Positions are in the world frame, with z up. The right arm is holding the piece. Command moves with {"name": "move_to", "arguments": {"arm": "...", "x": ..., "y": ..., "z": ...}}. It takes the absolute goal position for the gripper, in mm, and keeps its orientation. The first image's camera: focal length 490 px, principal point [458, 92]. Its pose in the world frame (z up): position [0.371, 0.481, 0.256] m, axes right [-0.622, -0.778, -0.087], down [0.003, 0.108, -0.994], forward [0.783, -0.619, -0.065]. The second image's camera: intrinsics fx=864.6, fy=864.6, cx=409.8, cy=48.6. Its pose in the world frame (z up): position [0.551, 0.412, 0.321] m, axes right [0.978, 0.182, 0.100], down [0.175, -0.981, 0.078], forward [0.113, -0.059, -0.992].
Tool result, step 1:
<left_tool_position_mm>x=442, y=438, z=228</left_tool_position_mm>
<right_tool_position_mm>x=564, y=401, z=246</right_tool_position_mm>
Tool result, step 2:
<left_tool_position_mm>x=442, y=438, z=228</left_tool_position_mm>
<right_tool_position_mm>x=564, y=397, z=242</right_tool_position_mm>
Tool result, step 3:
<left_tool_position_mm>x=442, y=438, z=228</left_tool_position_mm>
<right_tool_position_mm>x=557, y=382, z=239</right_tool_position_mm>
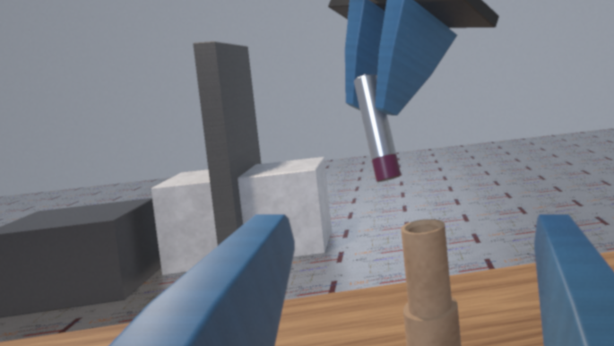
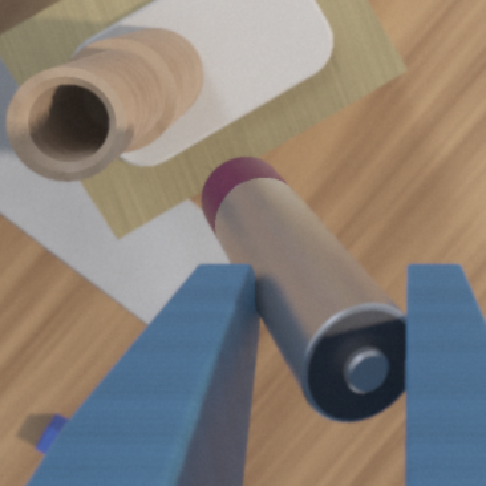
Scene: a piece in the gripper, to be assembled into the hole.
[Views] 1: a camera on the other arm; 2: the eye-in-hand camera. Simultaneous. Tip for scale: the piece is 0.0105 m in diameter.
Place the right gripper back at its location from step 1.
{"name": "move_to", "arguments": {"arm": "right", "x": 564, "y": 401, "z": 246}}
